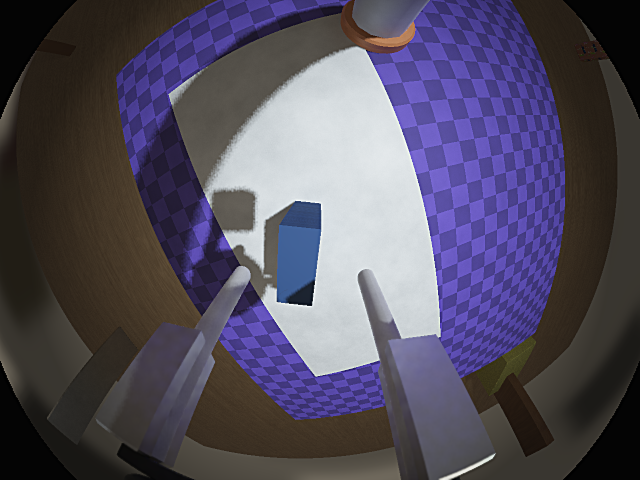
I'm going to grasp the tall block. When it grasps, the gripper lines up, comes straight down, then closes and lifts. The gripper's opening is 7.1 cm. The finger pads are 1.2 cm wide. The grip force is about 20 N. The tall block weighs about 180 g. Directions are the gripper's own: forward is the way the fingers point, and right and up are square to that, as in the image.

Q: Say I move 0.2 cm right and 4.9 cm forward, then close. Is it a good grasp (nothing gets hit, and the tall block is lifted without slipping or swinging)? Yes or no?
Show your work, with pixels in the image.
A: Open fingertips: (269, 245) and (350, 247)
Their height above the table: 7.1 cm
Way in: clear.
The fingers overlap it by 3.0 cm from their tips.
Width at the pads: 3.1 cm
Once gripped, the pads press on it about 5° from head-on.
Weight: about 180 g
Center of mass: (302, 245), 0.7 cm horizontally from the middle of where it's gripped
The pads can hold that.
Answer: Yes

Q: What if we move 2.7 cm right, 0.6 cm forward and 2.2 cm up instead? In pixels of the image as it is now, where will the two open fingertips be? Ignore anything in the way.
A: (289, 241) and (397, 242)

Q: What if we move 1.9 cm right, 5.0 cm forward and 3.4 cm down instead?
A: (290, 279) and (365, 280)

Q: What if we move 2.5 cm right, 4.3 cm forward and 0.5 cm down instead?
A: (294, 255) and (376, 256)

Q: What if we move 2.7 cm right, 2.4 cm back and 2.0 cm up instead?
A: (283, 264) and (414, 265)

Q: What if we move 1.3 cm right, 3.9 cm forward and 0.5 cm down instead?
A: (280, 256) and (364, 258)

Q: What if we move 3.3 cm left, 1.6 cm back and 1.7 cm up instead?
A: (192, 259) and (304, 264)

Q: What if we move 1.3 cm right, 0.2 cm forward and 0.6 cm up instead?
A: (269, 265) and (375, 266)
